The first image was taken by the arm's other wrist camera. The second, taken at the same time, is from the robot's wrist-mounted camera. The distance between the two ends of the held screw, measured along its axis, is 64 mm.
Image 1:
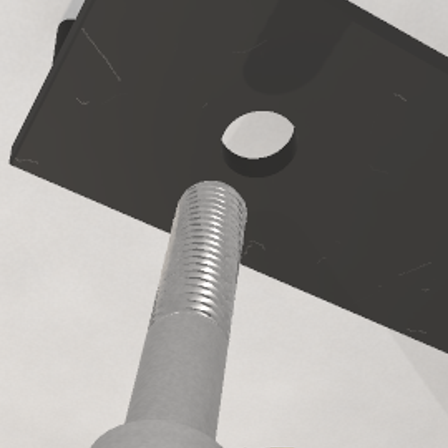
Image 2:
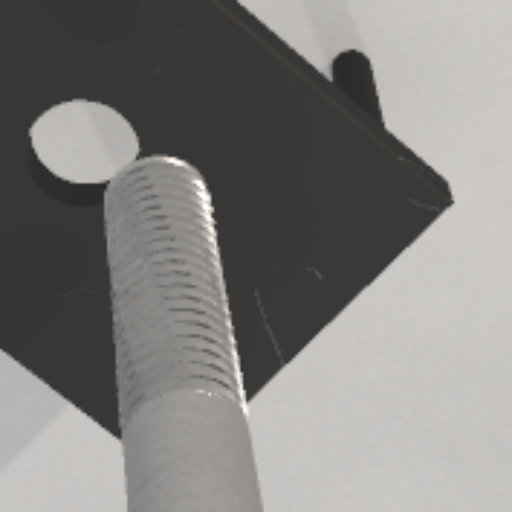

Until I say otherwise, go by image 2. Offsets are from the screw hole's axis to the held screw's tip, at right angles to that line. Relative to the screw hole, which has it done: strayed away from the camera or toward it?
toward
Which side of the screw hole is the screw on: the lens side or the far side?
the lens side
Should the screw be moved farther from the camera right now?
Yes
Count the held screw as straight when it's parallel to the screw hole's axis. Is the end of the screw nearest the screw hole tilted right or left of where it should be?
left
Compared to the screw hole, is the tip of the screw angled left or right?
Left.
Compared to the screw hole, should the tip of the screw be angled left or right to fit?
Right.
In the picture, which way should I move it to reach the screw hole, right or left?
left
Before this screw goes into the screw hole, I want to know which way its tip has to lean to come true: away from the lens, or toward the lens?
Away from the lens
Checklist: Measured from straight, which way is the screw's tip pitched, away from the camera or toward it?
The tip is pitched 8° toward the camera.
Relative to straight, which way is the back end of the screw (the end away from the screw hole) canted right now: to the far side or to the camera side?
Far side
